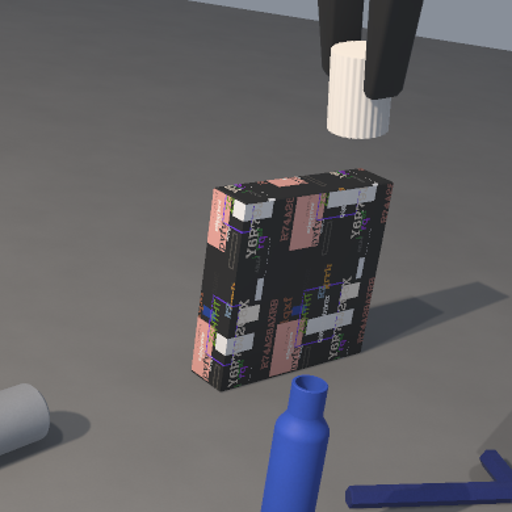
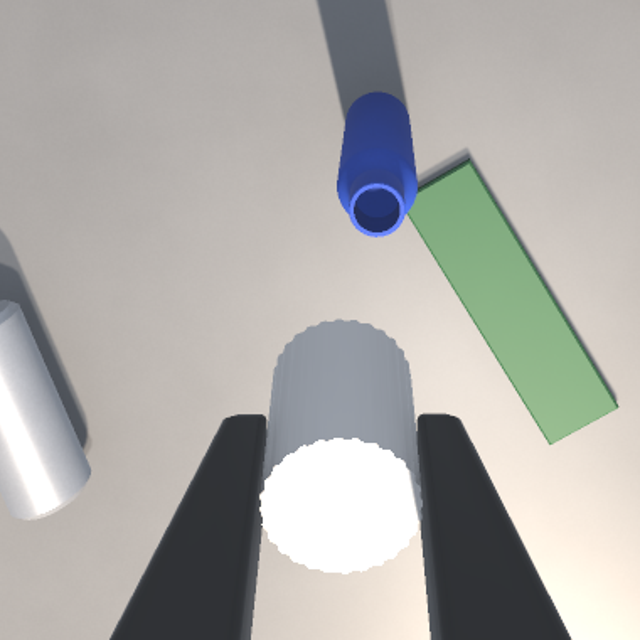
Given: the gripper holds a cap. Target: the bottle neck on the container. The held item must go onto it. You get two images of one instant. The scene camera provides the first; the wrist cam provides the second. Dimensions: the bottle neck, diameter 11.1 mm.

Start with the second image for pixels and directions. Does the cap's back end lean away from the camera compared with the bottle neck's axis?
Yes

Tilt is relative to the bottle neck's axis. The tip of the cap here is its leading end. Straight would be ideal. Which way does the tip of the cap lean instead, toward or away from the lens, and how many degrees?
Toward the lens, 8°

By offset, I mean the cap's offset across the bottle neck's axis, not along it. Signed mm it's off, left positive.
4.2 mm

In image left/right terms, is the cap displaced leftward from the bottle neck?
Yes

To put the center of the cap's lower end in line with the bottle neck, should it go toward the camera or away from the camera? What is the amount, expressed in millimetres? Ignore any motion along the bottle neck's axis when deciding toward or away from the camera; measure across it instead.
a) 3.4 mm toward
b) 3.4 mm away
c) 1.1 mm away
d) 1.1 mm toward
b

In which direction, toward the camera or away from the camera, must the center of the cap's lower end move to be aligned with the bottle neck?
Away

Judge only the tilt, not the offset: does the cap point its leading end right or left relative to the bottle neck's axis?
Left

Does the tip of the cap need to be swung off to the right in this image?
Yes.
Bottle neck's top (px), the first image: [310, 383]
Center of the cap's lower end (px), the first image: [357, 127]
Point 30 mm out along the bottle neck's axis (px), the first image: [326, 292]
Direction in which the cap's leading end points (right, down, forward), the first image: [0.00, 0.87, 0.50]
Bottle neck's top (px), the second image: [376, 210]
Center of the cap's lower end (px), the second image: [342, 379]
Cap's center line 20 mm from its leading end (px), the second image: [341, 494]
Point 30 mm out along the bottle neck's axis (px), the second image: [376, 266]
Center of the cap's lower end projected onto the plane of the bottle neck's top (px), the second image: [356, 192]
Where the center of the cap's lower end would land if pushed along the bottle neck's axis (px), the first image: [313, 375]
